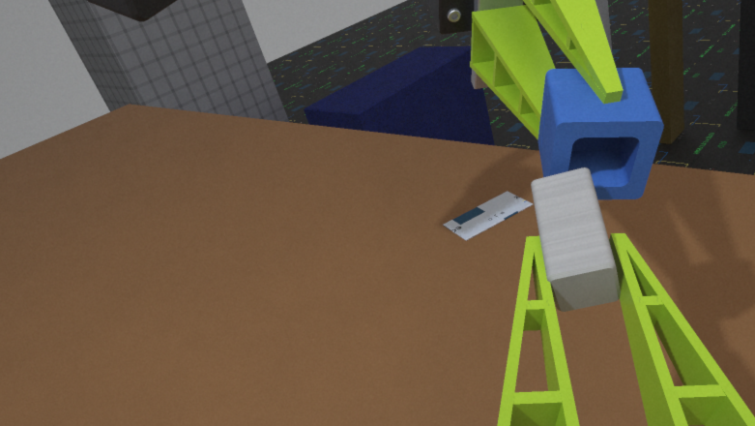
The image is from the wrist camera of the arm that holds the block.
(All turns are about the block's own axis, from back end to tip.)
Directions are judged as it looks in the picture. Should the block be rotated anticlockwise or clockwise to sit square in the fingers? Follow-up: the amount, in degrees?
clockwise, 17°

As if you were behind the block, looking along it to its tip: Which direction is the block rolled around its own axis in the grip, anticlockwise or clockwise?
anticlockwise

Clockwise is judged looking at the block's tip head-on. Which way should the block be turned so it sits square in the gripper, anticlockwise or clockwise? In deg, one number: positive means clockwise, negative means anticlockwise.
-17

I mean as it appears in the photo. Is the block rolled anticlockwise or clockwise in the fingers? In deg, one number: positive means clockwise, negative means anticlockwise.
-17
